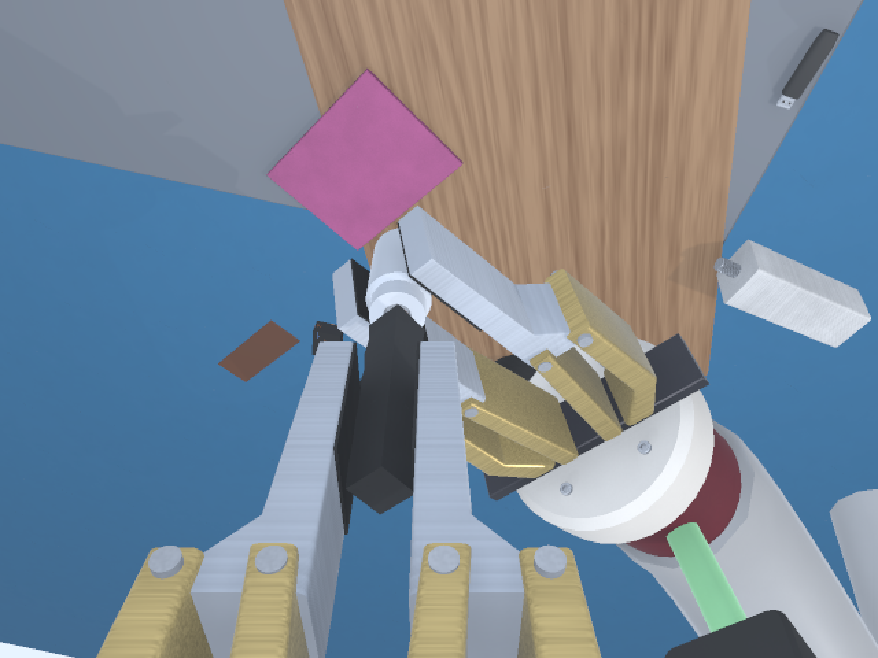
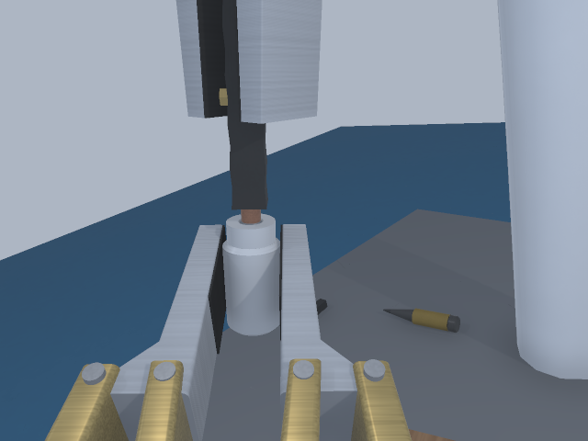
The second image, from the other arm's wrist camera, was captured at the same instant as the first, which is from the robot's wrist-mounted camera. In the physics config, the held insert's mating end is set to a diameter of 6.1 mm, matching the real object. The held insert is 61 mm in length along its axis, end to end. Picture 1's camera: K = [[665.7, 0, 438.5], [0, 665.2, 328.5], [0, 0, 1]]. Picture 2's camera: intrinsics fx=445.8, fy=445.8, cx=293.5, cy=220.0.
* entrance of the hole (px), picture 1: (397, 316)
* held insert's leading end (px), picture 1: (398, 316)
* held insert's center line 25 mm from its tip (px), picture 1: (392, 374)
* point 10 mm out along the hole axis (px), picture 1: (395, 337)
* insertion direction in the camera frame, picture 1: [0.00, -0.57, 0.82]
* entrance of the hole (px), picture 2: (250, 220)
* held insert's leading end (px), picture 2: (251, 220)
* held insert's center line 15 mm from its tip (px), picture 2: (249, 172)
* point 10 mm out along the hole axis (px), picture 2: (249, 189)
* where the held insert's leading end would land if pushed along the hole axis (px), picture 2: (251, 221)
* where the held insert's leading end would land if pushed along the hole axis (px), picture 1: (398, 316)
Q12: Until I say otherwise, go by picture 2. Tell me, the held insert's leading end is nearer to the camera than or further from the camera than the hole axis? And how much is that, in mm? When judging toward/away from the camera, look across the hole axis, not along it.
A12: 0.3 mm nearer
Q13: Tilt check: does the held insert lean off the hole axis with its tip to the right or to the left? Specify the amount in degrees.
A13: 0°
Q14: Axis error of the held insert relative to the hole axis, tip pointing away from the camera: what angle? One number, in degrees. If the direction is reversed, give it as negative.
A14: 0
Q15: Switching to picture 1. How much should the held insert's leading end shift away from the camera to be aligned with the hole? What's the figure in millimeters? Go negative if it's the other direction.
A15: -0.1
